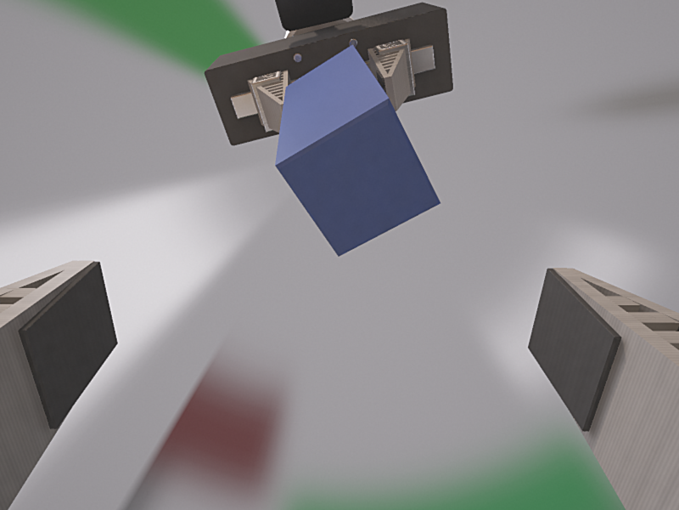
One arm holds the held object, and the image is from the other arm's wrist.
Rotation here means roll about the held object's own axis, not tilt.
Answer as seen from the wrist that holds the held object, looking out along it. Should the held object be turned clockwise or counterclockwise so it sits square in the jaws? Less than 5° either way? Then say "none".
Counterclockwise
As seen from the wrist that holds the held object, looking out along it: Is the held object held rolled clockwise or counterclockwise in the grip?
Clockwise
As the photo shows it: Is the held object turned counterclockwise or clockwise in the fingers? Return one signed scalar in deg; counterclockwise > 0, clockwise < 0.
17
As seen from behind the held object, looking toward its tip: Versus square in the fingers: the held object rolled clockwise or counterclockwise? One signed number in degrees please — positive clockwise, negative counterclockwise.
17
